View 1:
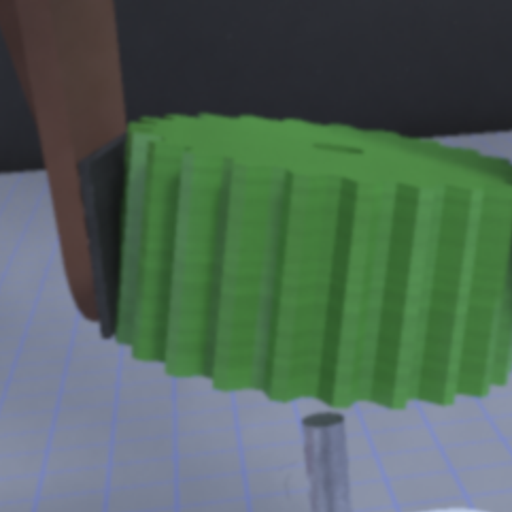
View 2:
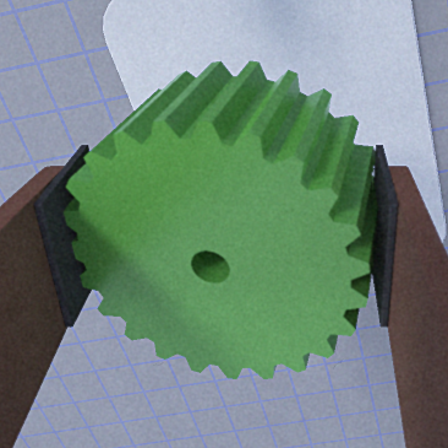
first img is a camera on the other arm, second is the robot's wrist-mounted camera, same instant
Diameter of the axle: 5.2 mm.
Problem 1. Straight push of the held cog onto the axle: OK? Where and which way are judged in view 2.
No. Swing the held cog's back end 10° right and 4° toward the camera, pivoting on its leading end. Shift the held cog 1.1 mm right and 3.1 mm away from the camera. Then guide it straight on.
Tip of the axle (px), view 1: [322, 419]
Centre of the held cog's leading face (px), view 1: [316, 345]
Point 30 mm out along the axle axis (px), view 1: [301, 174]
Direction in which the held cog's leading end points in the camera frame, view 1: [-0.14, 0.96, 0.24]
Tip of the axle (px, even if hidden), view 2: [260, 176]
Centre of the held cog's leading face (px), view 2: [252, 187]
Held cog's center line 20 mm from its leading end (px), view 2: [217, 254]
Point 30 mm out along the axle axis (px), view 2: [246, 267]
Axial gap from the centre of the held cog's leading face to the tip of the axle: 10.4 mm
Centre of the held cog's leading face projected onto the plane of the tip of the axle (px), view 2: [257, 161]
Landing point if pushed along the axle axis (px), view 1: [324, 429]
